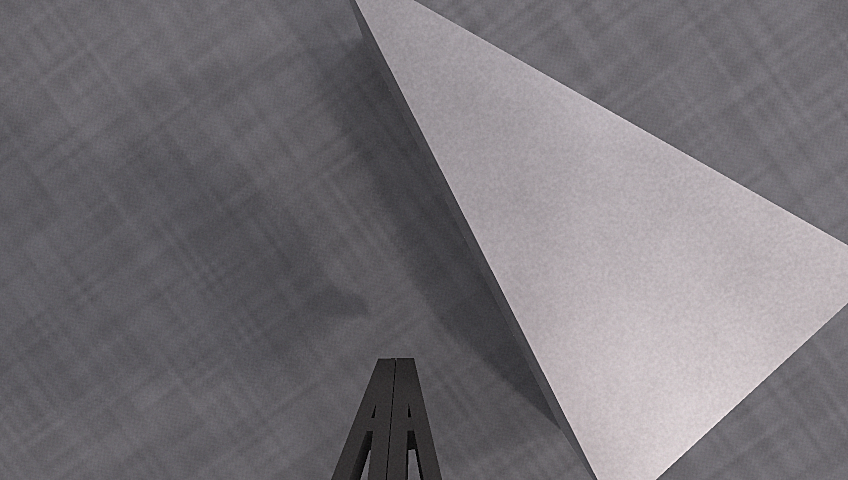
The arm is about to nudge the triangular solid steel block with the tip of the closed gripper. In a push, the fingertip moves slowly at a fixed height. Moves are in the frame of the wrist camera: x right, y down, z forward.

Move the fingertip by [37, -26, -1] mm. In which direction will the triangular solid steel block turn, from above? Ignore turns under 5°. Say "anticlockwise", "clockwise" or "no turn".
no turn
